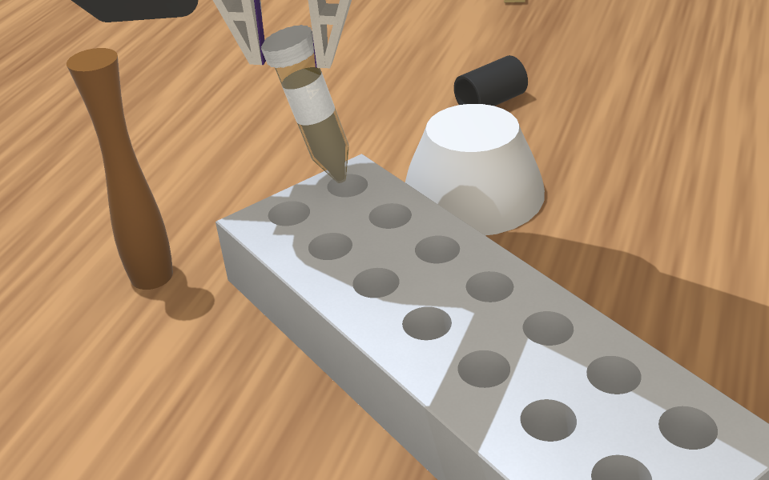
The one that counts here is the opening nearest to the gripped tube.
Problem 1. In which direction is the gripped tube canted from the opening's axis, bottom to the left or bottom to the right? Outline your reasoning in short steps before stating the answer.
Bottom at (341, 180)
50 mm back along its center line: (297, 67)
If it were straight, that would be at (328, 64)
The difference has a component of 31.2 px to the left
At about 2.8 px/mm, that's 31.2 / 2.8 = 11.1 mm
Its upper end leans asin(11.1 / 50) = 13° that way, so its bottom points to the right
So: Right
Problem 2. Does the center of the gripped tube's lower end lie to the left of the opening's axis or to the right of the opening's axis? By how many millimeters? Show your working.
Bottom at (341, 180), opening at (347, 185)
Gap along the axis ≈ 0.6 mm
Pushed straight in, it lands at (341, 181)
Its miss has a component of 5.5 px to the left
Scale that way ≈ 2.58 px/mm
Offset = 5.5 / 2.58 = 2.1 mm
So: Left, 2.1 mm
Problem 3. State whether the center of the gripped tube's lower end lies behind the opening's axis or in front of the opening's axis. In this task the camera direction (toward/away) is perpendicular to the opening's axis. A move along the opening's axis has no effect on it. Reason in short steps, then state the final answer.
Bottom at (341, 180), opening at (347, 185)
Gap along the axis ≈ 0.6 mm
Pushed straight in, it lands at (341, 181)
Its miss has a component of 4.6 px away from the viewer
Scale that way ≈ 1.44 px/mm
Offset = 4.6 / 1.44 = 3.2 mm
So: Behind
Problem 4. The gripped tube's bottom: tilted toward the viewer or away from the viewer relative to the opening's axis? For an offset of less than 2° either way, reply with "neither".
Toward
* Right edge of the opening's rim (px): (367, 183)
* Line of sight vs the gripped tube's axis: 60°
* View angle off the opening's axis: 56°
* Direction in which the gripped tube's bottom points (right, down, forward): [0.29, 0.77, 0.56]
